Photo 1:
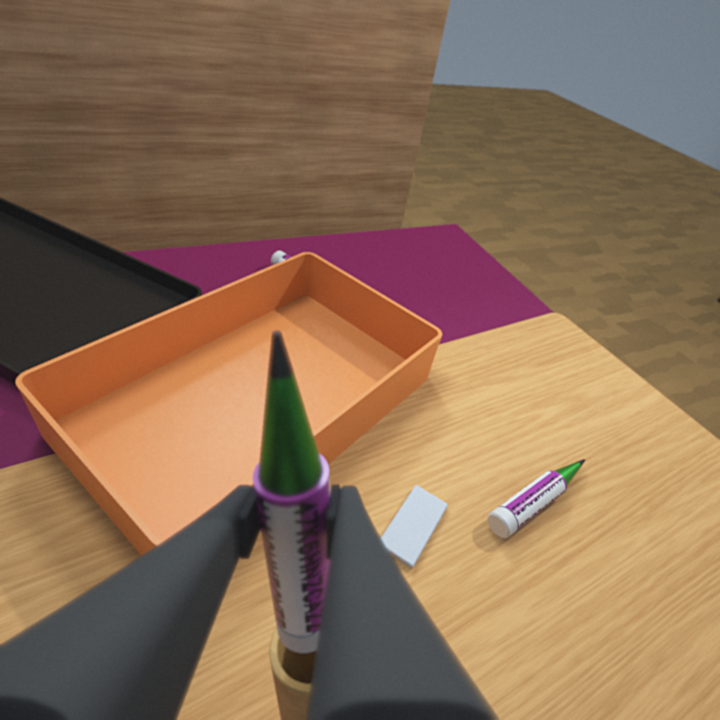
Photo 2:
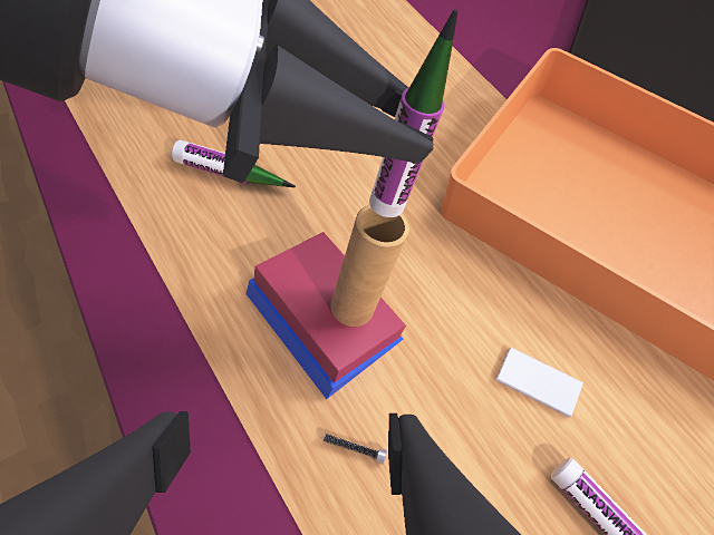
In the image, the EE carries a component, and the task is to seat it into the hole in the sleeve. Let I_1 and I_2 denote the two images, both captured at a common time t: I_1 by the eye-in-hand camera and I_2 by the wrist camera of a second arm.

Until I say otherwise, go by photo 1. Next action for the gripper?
It's lined up and straight, so slide it straight in.
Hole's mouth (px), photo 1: (314, 643)
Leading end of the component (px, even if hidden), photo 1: (306, 624)
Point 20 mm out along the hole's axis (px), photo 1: (310, 601)
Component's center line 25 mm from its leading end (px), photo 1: (300, 564)
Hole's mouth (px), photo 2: (382, 224)
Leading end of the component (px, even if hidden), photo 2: (386, 205)
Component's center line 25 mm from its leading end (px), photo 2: (401, 163)
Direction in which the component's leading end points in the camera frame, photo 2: [-0.20, 0.55, 0.81]
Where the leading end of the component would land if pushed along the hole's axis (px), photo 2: (380, 221)
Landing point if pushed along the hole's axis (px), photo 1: (309, 647)
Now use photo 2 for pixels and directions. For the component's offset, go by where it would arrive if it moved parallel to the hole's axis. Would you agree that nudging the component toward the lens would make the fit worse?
No
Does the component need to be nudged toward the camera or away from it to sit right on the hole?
Toward it
